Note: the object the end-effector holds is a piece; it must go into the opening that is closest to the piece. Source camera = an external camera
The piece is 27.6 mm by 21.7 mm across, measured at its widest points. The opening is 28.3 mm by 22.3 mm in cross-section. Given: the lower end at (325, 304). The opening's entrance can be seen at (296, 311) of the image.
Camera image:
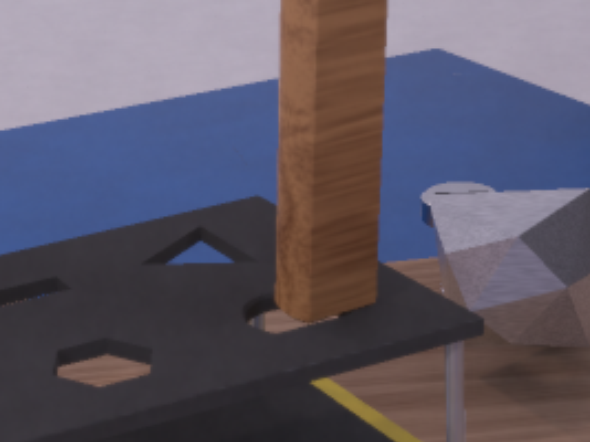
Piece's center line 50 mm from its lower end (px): (329, 139)
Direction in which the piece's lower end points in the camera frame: [0.06, 0.93, 0.35]
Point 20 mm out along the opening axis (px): (293, 245)
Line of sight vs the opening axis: 66 degrees
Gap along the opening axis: 1.2 mm
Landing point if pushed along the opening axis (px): (325, 308)
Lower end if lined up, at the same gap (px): (295, 307)
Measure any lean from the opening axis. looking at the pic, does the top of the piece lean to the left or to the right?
right
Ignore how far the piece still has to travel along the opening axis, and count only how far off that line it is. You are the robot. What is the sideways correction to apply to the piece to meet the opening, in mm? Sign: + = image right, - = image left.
-8.1 mm
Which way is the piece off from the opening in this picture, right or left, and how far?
Right, 8.1 mm
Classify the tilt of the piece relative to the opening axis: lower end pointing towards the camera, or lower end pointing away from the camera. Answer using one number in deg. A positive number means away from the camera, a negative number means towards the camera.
+4
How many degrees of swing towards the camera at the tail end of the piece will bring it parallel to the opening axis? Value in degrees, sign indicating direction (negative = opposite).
-4
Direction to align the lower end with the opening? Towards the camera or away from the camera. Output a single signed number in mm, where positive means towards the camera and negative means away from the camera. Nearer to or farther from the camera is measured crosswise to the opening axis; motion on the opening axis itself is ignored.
+2.3
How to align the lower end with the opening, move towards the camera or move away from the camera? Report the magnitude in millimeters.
Towards, 2.3 mm
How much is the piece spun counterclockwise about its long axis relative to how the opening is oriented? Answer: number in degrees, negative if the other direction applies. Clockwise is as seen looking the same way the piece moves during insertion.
+4
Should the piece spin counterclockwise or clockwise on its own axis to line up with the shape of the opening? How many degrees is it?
Clockwise, 4 degrees
